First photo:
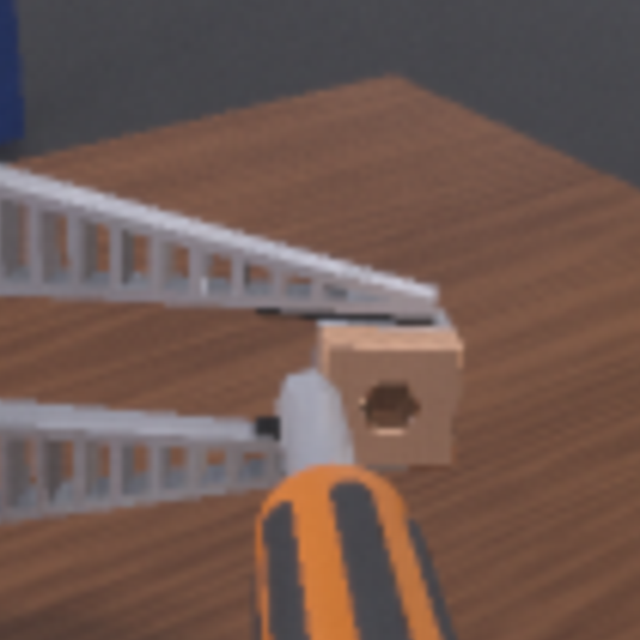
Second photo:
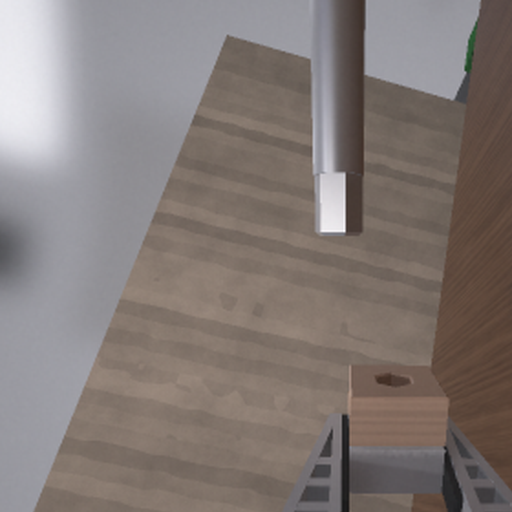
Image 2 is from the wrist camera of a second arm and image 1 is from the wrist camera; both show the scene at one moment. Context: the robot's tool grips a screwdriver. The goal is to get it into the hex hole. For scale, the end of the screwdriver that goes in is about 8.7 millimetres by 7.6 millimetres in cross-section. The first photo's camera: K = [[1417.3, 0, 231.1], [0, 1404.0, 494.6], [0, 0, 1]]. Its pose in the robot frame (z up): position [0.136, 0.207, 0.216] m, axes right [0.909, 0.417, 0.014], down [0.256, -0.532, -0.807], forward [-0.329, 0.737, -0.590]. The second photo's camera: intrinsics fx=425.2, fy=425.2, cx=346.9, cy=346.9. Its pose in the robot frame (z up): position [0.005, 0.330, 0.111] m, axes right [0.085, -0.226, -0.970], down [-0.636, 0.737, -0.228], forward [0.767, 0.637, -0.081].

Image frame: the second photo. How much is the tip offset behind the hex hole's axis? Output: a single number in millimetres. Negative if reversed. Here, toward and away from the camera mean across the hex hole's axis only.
-16.8

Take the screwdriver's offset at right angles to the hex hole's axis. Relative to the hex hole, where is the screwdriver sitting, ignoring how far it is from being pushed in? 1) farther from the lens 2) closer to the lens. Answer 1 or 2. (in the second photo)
2

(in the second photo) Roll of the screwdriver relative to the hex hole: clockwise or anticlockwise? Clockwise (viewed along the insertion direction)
Anticlockwise
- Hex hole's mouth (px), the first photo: (390, 408)
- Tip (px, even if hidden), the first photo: (307, 396)
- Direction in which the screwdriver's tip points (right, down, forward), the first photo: [-0.01, -0.38, 0.93]
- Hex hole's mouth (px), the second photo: (393, 379)
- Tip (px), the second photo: (338, 235)
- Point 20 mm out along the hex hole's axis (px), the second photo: (397, 295)
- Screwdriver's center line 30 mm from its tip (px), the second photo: (337, 42)
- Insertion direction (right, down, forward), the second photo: [-0.01, 0.96, 0.27]
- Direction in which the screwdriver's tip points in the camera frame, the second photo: [0.00, 0.96, 0.27]
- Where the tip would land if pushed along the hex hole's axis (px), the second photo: (338, 406)
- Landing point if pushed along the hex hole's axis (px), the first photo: (296, 330)
